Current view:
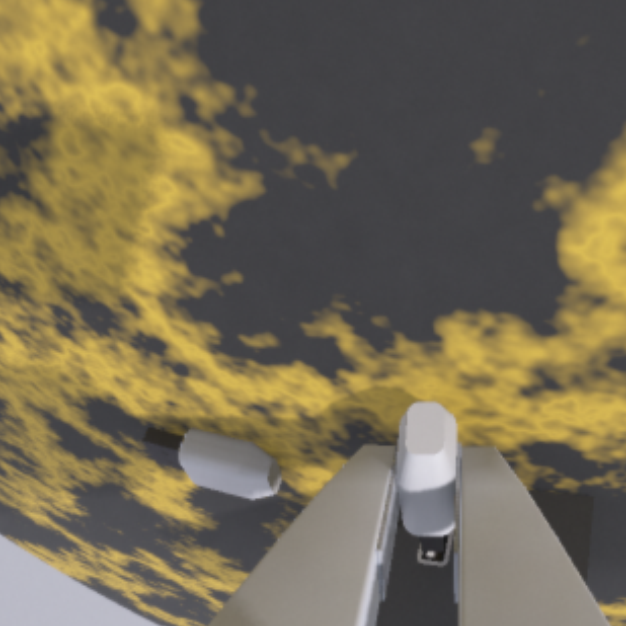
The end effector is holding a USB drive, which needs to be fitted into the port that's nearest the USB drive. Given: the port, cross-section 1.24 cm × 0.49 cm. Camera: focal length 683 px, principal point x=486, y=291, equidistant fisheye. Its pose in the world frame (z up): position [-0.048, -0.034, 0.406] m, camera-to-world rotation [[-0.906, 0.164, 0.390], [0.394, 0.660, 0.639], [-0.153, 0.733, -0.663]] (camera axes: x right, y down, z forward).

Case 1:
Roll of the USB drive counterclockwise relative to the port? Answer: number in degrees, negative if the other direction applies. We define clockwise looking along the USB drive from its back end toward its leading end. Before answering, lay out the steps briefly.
Across its leading end, its midline runs from x=421, y=526 to x=443, y=526
Matched to the port, that would run from x=422, y=524 to x=443, y=528
So it's rolled about 10° counterclockwise
So: 10
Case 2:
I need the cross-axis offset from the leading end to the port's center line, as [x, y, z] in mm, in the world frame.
[0.1, 0.0, -1.3]
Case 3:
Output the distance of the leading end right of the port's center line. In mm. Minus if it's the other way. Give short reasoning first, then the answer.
Leading end at x=432, y=526, port at x=437, y=534
Gap along the axis ≈ 7.9 mm
Pushed straight in, it lands at x=436, y=540
Its miss has a component of 2.2 px left
Scale that way ≈ 4.61 px/mm
Offset = 2.2 / 4.61 = 0.5 mm
So: -0.5
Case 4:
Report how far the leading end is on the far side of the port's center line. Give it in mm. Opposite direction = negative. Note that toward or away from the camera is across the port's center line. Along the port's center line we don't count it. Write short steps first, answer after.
Leading end at x=432, y=526, port at x=437, y=534
Gap along the axis ≈ 7.9 mm
Pushed straight in, it lands at x=436, y=540
Its miss has a component of 5.1 px closer to the camera
Scale that way ≈ 4.19 px/mm
Offset = 5.1 / 4.19 = 1.2 mm
So: -1.2
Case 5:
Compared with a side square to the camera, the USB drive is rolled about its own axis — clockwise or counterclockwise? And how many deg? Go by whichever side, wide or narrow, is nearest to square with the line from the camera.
Clockwise, 5°
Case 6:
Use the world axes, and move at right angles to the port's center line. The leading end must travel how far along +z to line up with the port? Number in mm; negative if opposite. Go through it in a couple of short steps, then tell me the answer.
Move right ≈ 0.5 mm, along [-0.85, 0.33, -0.42]
Move farther from the camera ≈ 1.2 mm, along [0.39, -0.15, -0.91]
z: 0.5 × -0.42 + 1.2 × -0.91 = -1.3 mm
So: -1.3
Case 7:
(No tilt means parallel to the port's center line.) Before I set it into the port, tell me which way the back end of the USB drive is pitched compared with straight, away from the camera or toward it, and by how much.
Away from the camera by 4°
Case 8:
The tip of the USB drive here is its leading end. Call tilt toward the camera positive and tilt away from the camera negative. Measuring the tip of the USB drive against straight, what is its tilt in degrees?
+4°
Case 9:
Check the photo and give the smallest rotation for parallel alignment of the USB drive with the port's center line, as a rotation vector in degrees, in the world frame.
[-5, 2, 3]
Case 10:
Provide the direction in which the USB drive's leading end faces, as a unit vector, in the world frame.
[0.41, 0.91, 0.10]
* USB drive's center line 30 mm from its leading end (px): x=426, y=444
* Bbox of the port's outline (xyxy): [420, 508, 453, 562]
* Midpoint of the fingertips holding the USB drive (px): x=429, y=464
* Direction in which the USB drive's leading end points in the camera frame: [-0.03, 0.74, 0.67]
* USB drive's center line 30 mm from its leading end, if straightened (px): x=414, y=458
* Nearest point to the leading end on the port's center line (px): x=433, y=520
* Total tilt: 6°
